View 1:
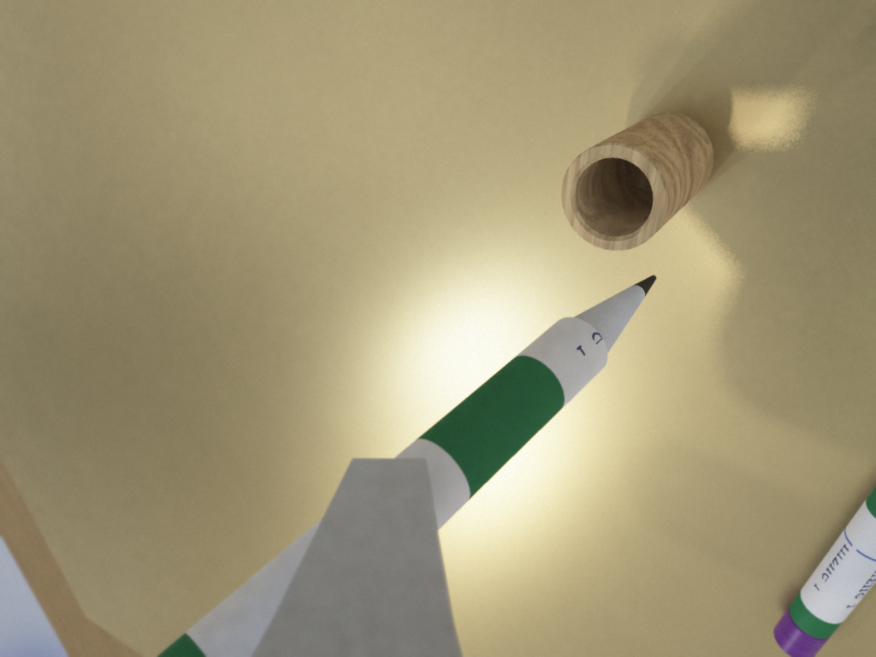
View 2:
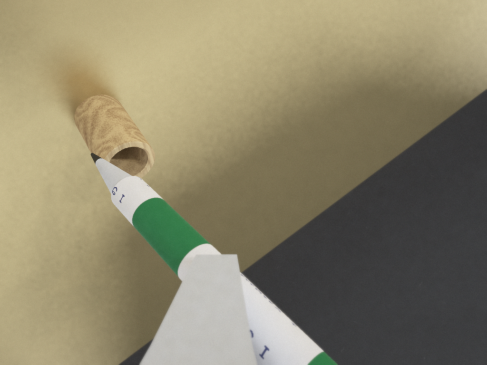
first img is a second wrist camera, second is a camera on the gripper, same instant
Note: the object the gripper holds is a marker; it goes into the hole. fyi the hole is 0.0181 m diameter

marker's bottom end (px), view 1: (653, 277)
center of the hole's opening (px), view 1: (611, 199)
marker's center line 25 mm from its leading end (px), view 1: (594, 331)
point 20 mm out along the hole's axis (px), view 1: (575, 225)
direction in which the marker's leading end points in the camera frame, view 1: [0.67, -0.48, 0.57]
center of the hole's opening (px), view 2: (129, 164)
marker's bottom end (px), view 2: (92, 154)
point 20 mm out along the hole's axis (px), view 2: (147, 193)
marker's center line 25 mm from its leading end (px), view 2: (121, 184)
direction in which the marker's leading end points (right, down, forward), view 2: [-0.67, -0.48, 0.57]
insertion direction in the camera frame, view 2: [-0.56, -0.64, 0.53]
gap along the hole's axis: 2 mm
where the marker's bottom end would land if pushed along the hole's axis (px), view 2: (90, 151)
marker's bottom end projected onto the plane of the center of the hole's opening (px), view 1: (656, 274)
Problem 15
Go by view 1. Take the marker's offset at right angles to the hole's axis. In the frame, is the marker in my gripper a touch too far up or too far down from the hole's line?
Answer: down
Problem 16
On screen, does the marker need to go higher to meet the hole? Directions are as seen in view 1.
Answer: Yes
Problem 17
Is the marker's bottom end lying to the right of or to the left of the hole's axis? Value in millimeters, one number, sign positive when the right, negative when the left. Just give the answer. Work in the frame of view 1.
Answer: 13
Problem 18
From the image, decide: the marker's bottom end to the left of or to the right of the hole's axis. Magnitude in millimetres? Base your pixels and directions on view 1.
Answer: 13 mm right
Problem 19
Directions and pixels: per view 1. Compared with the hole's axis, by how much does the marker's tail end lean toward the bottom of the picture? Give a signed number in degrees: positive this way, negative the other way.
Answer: 8
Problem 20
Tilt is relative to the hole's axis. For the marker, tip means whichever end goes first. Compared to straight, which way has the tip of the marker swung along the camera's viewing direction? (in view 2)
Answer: Away from the camera
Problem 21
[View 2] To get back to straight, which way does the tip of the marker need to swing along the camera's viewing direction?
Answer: Toward the camera
